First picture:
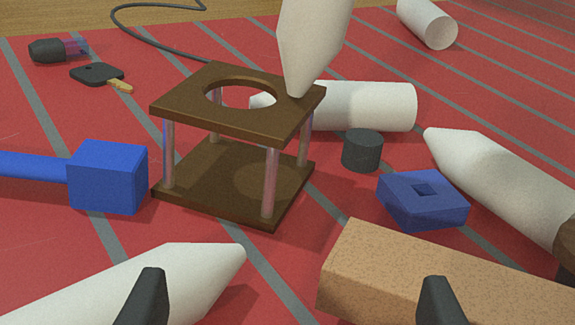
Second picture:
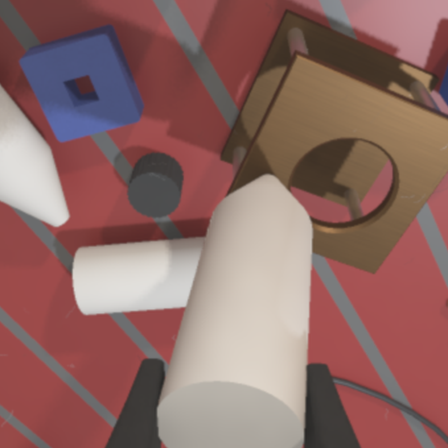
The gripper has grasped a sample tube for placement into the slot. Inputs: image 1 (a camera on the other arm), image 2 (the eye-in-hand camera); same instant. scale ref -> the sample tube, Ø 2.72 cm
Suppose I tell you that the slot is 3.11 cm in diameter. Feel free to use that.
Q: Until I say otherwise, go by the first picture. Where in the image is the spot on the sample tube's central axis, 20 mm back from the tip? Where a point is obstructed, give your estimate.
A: (306, 49)
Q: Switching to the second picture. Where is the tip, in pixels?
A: (268, 184)
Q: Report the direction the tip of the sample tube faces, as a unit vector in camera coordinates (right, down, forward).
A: [0.13, -0.59, 0.80]
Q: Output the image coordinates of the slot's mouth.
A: (343, 187)
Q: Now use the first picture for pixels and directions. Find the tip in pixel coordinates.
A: (295, 94)
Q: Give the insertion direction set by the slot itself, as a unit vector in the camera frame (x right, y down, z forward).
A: [-0.11, 0.85, 0.52]
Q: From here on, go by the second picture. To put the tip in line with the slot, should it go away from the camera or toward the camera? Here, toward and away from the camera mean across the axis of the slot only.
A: away
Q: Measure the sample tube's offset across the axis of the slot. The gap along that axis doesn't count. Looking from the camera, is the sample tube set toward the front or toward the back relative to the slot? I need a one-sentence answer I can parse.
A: It is set toward the front.
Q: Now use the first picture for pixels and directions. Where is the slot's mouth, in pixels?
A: (241, 91)
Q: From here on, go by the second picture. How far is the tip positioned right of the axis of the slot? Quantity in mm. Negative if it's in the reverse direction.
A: -22
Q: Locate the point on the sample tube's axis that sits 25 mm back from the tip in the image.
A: (260, 232)
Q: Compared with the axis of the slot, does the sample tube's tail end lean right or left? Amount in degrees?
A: 7° left
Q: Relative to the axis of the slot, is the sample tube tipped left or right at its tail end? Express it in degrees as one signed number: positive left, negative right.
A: 7
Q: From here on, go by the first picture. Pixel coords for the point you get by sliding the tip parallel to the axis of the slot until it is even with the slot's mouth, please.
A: (294, 97)
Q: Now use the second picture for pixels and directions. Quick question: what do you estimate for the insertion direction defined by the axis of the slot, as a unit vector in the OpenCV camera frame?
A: [0.01, -0.59, 0.80]
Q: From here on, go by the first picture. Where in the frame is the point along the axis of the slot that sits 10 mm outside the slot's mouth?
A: (242, 69)
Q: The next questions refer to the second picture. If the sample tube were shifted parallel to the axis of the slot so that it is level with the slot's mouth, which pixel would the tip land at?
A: (268, 182)
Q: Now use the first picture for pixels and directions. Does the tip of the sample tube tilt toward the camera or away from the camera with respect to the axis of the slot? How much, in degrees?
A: 1° toward
